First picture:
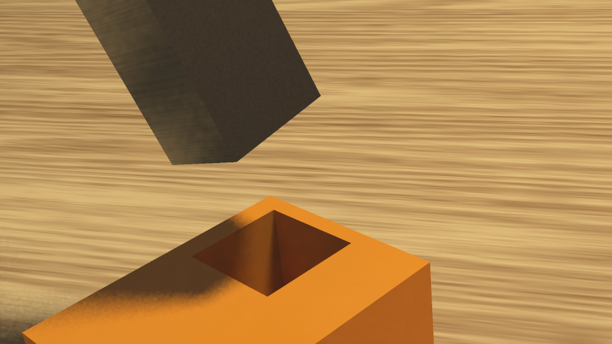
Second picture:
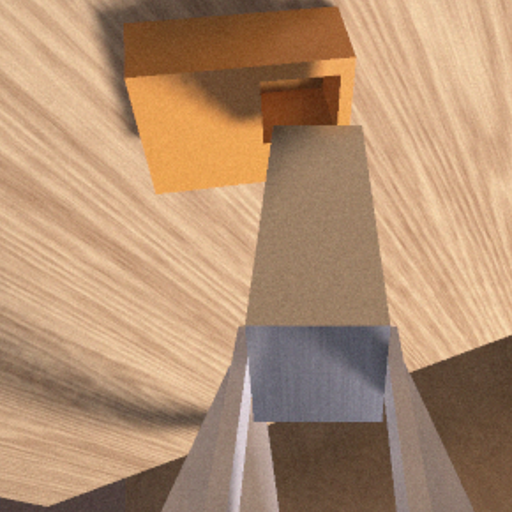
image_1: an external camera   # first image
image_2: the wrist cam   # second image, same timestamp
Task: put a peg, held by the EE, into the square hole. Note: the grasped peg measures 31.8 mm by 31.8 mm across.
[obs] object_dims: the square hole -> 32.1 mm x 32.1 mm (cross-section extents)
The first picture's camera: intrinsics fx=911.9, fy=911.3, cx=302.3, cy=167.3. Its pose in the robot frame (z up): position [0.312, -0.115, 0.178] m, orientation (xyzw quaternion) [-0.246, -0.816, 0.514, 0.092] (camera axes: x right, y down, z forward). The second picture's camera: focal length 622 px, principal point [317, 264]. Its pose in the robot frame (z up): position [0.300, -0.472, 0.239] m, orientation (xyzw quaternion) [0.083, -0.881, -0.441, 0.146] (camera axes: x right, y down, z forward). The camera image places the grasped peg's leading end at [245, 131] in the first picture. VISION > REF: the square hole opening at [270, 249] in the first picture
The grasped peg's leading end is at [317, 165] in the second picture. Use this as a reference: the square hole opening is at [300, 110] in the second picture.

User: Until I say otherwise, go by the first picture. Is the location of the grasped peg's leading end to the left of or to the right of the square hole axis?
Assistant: Left
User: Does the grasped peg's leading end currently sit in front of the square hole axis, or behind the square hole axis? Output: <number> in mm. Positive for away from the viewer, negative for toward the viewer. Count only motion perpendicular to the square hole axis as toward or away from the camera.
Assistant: 3
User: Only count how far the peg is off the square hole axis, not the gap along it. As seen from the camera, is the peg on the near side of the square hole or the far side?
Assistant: far
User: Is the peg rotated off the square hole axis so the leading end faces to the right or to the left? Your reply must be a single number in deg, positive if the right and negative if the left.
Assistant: 20
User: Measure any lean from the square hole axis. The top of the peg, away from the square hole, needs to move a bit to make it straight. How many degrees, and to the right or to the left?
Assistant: 20° to the right
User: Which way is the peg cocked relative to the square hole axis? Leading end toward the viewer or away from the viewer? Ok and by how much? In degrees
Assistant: 8° toward
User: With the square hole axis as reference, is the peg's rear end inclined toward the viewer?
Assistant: No
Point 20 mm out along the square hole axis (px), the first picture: [262, 187]
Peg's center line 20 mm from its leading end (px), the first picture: [209, 65]
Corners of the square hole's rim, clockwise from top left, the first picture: [191, 256], [273, 209], [351, 243], [267, 296]
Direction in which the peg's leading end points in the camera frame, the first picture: [0.45, 0.84, 0.32]
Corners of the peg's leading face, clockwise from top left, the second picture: [273, 125], [362, 125], [358, 202], [276, 202]
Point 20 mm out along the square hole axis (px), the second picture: [309, 144]
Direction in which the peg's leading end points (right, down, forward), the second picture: [0.00, -0.59, 0.81]
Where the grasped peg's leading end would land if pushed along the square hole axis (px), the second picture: [301, 102]
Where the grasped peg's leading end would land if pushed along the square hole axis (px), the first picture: [261, 244]
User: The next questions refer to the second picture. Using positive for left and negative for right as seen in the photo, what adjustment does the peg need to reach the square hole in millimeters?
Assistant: +1 mm
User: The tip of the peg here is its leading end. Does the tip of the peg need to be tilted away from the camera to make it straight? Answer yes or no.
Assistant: no
